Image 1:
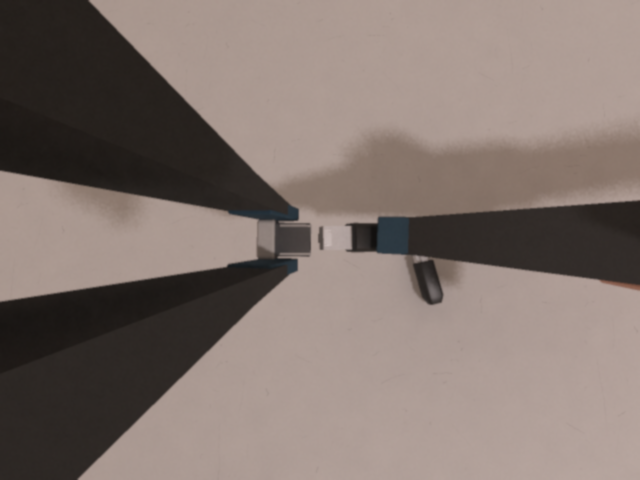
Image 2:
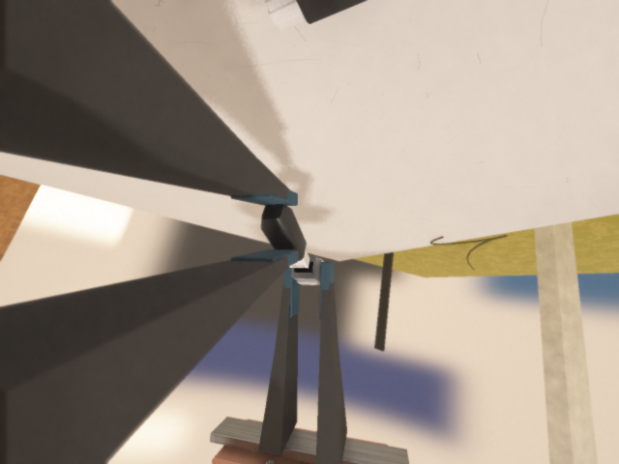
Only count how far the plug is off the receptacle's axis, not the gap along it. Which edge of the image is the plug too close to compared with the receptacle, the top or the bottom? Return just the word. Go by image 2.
top

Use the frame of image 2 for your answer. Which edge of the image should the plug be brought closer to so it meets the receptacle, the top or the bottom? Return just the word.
bottom

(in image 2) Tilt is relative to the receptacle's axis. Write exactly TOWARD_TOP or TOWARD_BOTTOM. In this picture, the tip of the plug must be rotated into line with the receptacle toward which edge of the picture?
TOWARD_TOP

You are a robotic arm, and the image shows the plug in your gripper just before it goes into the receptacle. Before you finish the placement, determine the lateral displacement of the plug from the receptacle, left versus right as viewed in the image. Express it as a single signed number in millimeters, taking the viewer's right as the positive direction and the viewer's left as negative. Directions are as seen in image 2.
-0.9 mm

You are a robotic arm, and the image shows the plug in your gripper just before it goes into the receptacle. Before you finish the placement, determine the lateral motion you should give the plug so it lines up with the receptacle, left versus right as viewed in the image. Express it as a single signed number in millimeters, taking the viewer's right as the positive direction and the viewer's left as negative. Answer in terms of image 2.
+0.9 mm

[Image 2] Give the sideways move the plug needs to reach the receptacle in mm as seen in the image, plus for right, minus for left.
+0.9 mm
